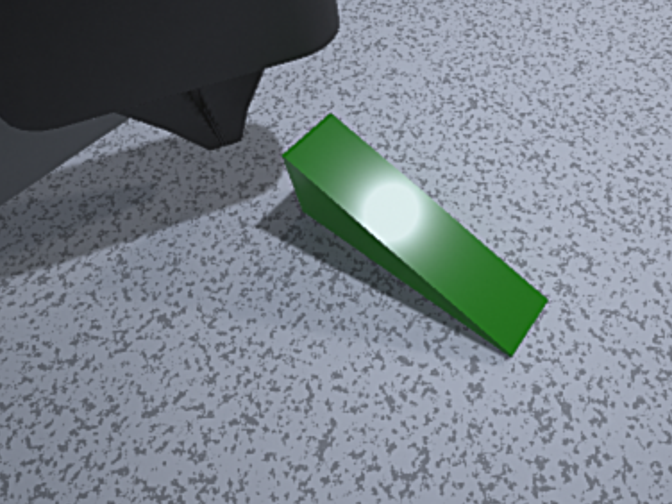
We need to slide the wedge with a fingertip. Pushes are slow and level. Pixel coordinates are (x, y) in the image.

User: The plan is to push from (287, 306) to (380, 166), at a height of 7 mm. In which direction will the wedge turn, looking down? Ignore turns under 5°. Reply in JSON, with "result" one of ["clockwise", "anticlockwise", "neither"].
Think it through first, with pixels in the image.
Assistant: In the image, it goes mostly up.
The center of mass is at (386, 218). Projected to the push's height, it's at (387, 226).
The push's line passes left of the center of mass.
Pushing up, left of the center of mass, turns it clockwise.
Answer: {"result": "clockwise"}
